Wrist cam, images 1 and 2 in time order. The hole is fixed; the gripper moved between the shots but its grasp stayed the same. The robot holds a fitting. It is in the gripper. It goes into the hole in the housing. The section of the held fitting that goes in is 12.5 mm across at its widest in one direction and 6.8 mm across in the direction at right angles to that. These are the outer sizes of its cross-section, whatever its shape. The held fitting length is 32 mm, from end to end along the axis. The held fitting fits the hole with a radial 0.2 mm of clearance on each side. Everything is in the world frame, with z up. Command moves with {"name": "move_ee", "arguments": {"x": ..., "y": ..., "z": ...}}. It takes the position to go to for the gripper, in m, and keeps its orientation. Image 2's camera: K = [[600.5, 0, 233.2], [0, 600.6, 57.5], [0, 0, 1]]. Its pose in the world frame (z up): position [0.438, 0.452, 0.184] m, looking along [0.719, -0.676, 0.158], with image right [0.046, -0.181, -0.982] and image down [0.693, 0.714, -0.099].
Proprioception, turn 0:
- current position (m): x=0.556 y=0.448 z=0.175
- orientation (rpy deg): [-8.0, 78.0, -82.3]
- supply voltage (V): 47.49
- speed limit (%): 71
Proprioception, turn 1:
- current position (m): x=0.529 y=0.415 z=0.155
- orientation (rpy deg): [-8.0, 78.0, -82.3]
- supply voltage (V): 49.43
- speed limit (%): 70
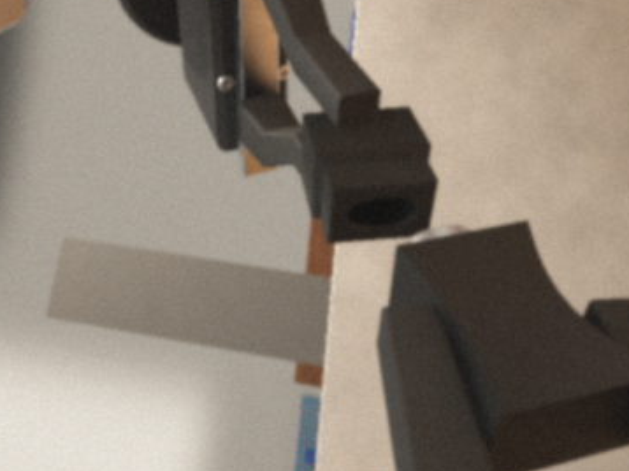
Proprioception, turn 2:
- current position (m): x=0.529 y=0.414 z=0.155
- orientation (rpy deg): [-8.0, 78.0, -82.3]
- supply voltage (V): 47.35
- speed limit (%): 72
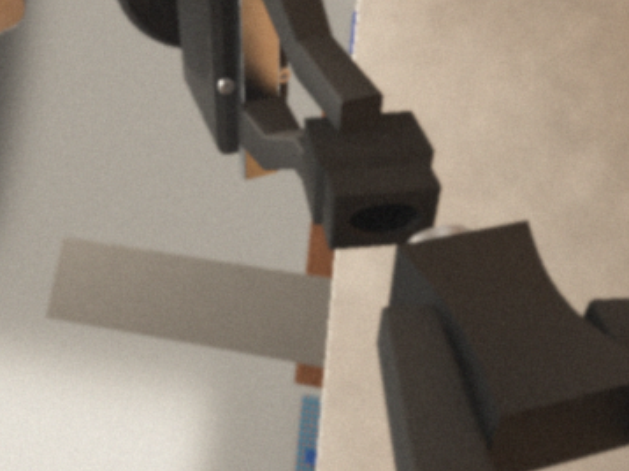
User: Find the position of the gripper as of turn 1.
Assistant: x=0.529 y=0.415 z=0.155
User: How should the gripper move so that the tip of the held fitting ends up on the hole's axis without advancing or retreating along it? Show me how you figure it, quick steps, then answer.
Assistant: Now at x=0.529 y=0.414 z=0.155
Move by x=0.005 y=0.003 z=0.005
x: 0.529 + 0.005 = 0.534
y: 0.414 + 0.003 = 0.417
z: 0.155 + 0.005 = 0.160
So: {"name": "move_ee", "arguments": {"x": 0.534, "y": 0.417, "z": 0.160}}
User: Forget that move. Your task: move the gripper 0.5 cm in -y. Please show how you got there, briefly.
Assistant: Now at x=0.529 y=0.414 z=0.155
Move by x=0.000 y=-0.005 z=0.000
x: 0.529 + 0.000 = 0.529
y: 0.414 - 0.005 = 0.409
z: 0.155 + 0.000 = 0.155
So: {"name": "move_ee", "arguments": {"x": 0.529, "y": 0.409, "z": 0.155}}
